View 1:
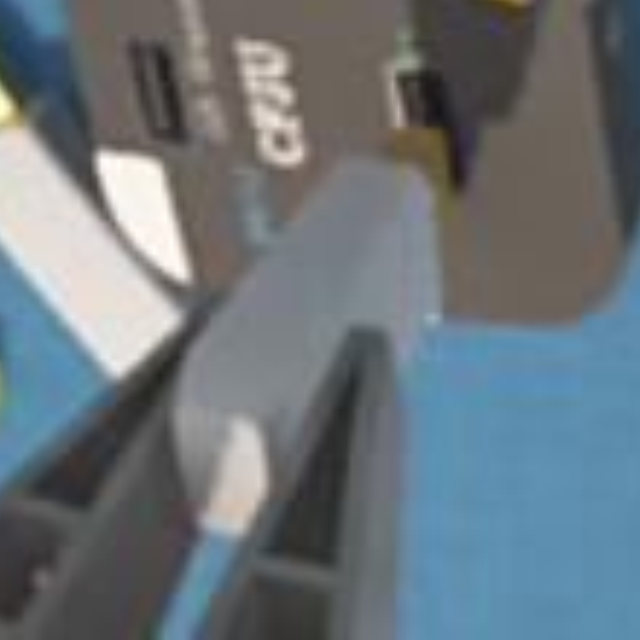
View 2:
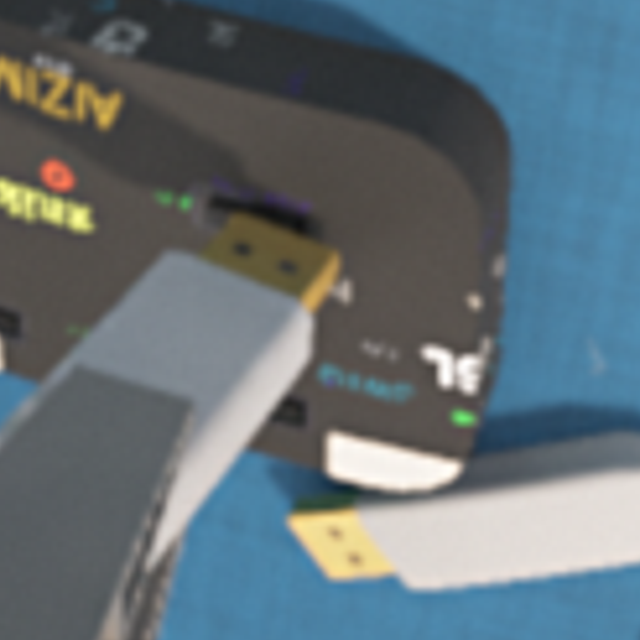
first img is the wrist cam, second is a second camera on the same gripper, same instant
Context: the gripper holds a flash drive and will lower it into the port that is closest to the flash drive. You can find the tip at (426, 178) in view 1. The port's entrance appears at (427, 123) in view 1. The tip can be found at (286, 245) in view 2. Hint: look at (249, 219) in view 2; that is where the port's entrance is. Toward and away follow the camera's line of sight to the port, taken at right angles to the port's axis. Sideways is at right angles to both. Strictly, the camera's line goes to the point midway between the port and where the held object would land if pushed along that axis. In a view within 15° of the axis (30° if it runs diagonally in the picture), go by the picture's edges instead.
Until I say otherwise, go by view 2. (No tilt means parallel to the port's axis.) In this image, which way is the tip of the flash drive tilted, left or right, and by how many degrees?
Right, 6 degrees
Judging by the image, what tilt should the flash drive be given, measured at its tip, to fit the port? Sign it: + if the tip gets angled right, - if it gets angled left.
-6°
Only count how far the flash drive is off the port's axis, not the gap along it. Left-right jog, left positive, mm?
4.8 mm
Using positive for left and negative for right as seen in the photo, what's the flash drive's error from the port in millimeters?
-4.8 mm
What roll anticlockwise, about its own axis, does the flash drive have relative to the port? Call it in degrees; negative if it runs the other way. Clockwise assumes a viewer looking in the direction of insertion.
-4
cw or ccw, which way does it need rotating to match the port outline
ccw
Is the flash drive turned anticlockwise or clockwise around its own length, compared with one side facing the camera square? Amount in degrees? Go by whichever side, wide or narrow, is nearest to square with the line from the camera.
24° anticlockwise
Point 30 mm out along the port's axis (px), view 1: (330, 294)
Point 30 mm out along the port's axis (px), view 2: (142, 384)
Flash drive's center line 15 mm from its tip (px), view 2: (223, 321)
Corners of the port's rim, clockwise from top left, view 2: (195, 187), (304, 216), (304, 251), (197, 221)
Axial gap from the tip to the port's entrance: 2.5 mm
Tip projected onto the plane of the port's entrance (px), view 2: (294, 232)
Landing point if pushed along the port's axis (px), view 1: (433, 165)
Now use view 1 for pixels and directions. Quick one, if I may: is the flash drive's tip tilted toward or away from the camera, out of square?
Away
